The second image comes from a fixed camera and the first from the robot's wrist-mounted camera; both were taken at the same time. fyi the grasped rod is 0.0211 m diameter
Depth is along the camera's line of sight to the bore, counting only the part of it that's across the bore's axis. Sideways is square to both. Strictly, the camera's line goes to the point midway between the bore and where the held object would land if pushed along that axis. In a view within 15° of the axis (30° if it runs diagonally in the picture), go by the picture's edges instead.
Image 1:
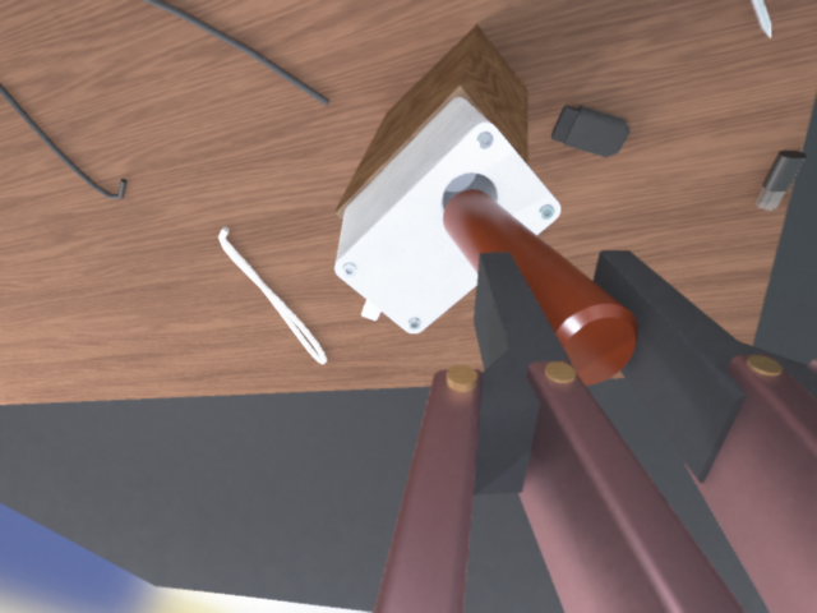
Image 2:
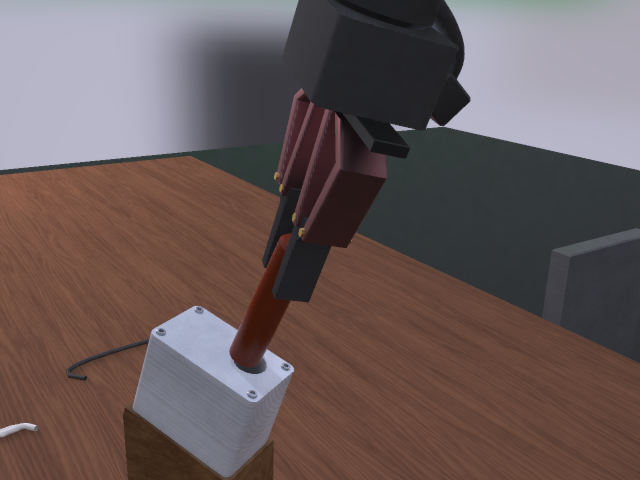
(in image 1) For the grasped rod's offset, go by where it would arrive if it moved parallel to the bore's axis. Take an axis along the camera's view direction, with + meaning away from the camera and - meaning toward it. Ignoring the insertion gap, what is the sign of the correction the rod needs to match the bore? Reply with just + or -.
-
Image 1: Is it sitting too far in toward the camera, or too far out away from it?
Too far out away from it
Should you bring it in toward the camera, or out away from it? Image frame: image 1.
In toward the camera
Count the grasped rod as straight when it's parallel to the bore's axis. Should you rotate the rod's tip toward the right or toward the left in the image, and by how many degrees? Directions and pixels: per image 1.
Toward the right, 8°
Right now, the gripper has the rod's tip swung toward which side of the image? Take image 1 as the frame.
Left
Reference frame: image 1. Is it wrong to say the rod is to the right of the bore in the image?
Yes
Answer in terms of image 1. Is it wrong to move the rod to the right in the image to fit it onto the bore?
No
